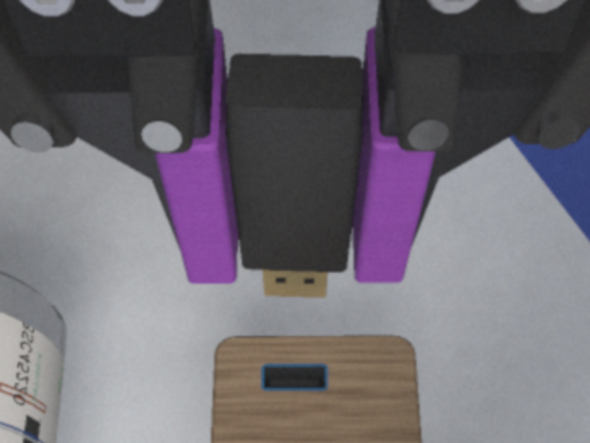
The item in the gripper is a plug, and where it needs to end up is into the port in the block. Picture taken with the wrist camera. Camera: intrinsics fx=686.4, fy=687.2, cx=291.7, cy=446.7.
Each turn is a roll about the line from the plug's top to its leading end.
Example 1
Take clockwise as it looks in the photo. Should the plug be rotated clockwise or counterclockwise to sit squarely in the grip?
Counterclockwise
